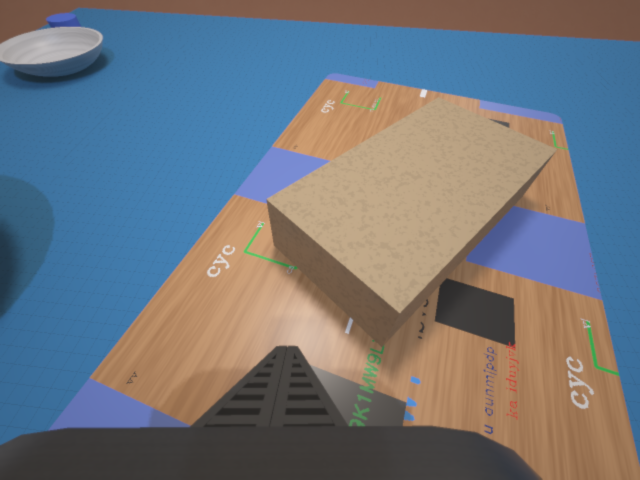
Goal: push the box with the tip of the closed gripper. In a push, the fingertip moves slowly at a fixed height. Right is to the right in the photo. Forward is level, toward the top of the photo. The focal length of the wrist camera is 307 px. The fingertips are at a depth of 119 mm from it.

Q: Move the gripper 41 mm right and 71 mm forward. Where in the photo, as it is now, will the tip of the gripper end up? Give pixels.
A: [372, 229]

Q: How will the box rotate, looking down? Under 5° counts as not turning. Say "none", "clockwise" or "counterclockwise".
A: none
